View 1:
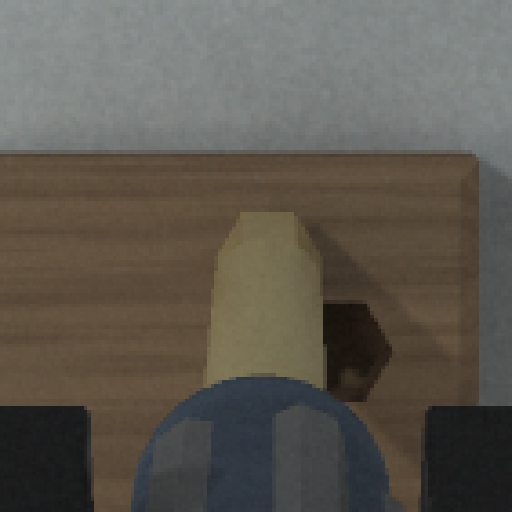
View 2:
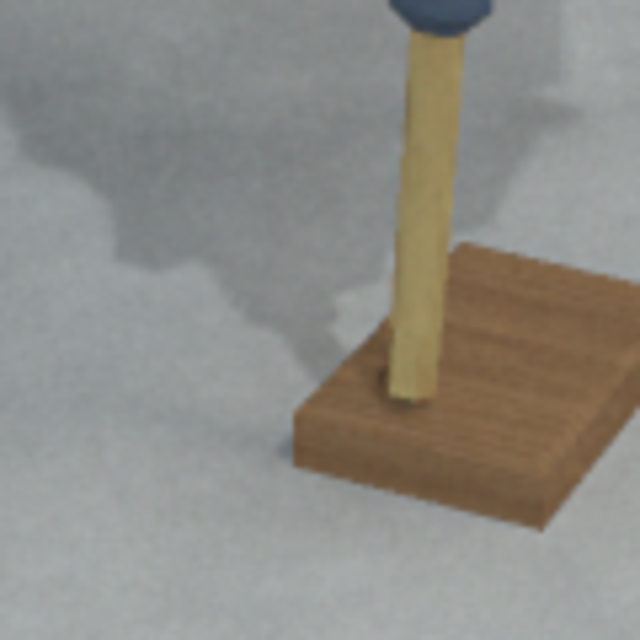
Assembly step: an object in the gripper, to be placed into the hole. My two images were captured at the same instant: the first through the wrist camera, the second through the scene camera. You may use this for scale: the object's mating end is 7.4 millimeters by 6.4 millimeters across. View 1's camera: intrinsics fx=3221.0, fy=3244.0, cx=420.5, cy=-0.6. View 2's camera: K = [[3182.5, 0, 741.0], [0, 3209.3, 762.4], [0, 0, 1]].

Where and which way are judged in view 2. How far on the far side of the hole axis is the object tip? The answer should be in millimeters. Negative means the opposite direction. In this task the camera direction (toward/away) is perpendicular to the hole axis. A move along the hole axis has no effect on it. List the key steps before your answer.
Leading end at (411, 392), hole at (401, 376)
Gap along the axis ≈ 2.5 mm
Pushed straight in, it lands at (411, 408)
Its miss has a component of 31.2 px towards the camera
Scale that way ≈ 3.66 px/mm
Offset = 31.2 / 3.66 = 8.5 mm
=> -8.5

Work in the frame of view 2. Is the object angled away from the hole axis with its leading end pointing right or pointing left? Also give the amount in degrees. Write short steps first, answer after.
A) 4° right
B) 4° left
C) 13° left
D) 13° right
Leading end at (411, 392)
50 mm back along its center line: (437, 39)
If it were straight, that would be at (411, 57)
The difference has a component of 26.0 px right
At about 7.66 px/mm, that's 26.0 / 7.66 = 3.4 mm
Its tail end leans asin(3.4 / 50) = 4° that way, so its leading end points left
=> B

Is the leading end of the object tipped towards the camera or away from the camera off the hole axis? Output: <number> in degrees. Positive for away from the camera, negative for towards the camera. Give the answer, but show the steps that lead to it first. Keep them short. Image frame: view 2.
If it were straight, the object would be seen about 59° from end-on
It's seen about 67° from end-on
Its tail end leans 67 - 59 = 8° away from the camera, so its leading end points towards the camera
=> -8

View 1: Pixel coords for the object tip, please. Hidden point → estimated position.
(268, 254)

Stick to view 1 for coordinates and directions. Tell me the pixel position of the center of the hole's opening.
(336, 351)

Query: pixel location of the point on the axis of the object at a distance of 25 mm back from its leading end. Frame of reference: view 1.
(265, 350)

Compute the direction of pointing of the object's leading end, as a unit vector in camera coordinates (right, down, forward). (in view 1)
[-0.04, -0.16, 0.99]

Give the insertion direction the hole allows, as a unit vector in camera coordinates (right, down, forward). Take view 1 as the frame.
[-0.05, -0.01, 1.00]

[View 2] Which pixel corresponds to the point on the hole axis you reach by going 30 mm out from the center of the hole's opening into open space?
(401, 184)

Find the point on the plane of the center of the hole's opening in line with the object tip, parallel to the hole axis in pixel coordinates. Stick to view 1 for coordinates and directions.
(268, 251)
